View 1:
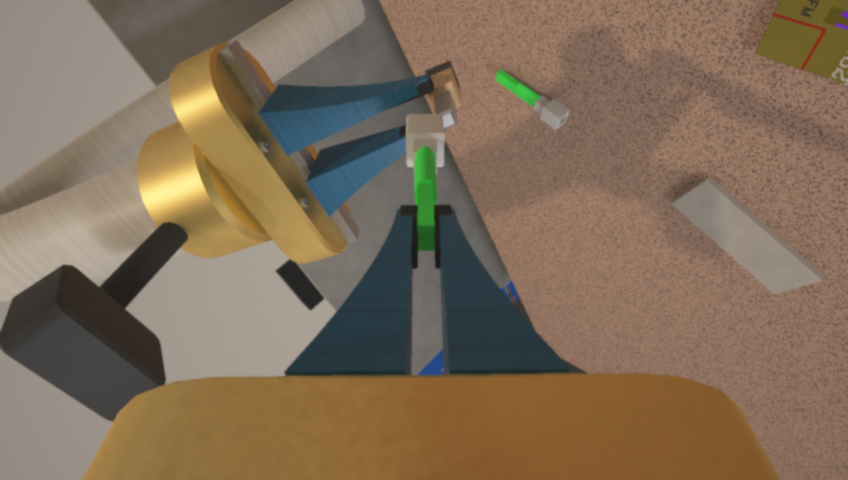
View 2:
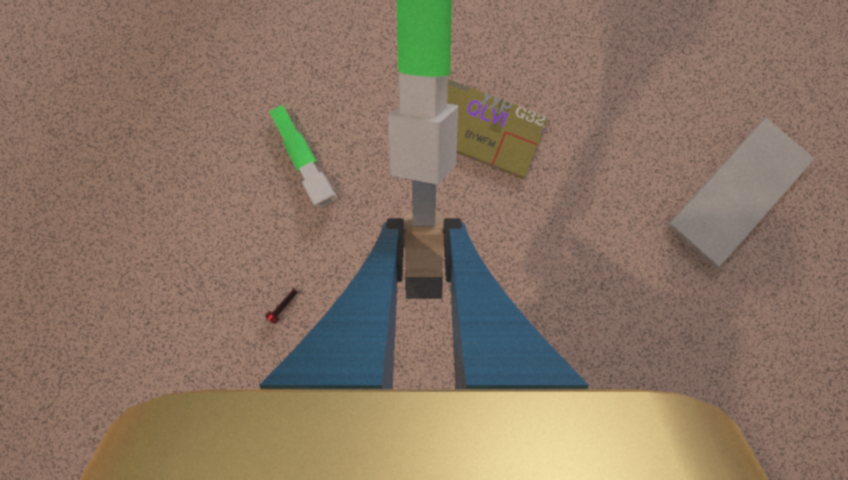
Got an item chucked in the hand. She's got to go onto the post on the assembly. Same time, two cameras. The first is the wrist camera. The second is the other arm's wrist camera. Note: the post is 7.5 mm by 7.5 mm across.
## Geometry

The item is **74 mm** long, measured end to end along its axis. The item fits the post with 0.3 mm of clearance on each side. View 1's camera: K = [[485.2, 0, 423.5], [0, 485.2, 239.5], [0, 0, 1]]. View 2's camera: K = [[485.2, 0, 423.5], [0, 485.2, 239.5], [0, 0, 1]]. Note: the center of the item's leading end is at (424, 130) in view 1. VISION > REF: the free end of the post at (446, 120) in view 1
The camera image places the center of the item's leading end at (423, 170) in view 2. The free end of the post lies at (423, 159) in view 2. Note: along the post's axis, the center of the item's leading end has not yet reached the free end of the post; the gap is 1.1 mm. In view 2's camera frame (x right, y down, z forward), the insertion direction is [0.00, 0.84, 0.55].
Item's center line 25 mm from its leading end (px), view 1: (425, 159)
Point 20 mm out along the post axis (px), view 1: (448, 142)
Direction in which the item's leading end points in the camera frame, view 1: [0.00, -0.63, 0.78]
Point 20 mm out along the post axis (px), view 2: (423, 94)
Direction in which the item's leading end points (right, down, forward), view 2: [0.00, 0.84, 0.55]
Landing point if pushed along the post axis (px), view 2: (423, 173)
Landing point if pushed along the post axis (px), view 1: (424, 129)

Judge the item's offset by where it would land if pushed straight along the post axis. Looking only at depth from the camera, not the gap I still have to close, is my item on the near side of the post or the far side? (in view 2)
It's on the near side.

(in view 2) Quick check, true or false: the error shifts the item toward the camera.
True

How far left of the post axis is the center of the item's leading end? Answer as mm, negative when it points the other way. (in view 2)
0

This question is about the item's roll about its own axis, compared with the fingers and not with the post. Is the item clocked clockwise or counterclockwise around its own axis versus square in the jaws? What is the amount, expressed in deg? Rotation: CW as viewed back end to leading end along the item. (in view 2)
0°

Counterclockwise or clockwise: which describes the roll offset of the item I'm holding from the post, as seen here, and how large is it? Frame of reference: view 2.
Clockwise, 23°.

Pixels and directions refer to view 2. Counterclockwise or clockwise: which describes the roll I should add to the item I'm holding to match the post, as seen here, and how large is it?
Counterclockwise, 23°.

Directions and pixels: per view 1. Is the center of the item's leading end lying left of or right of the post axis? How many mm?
9 mm left

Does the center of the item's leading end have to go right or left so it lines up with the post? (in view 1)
Right

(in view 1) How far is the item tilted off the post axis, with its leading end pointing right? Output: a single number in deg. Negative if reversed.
0
